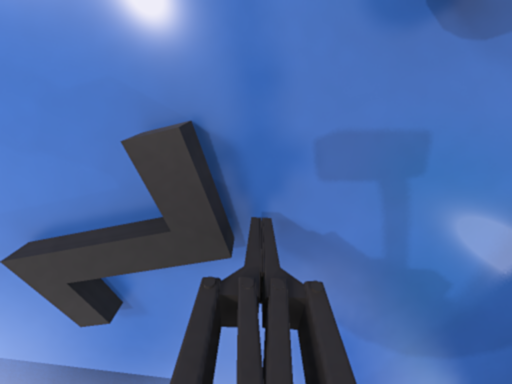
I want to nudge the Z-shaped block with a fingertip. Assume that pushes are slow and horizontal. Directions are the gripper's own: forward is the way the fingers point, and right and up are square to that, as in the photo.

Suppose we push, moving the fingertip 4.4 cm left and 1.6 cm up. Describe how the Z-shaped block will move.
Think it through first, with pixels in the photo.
The push goes from [260, 232] to [188, 207].
In the photo, it goes mostly left.
The center of mass is at [122, 249]. Projected to the push's height, it's at [118, 253].
The push's line passes above the center of mass.
Pushing left, above the center of mass, turns it counterclockwise.
Answer: It slides, and turns counterclockwise by about 10° (seen from above).

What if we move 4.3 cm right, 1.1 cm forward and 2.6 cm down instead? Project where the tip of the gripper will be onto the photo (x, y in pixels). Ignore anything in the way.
[315, 250]

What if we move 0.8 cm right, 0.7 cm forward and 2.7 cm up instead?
[276, 190]
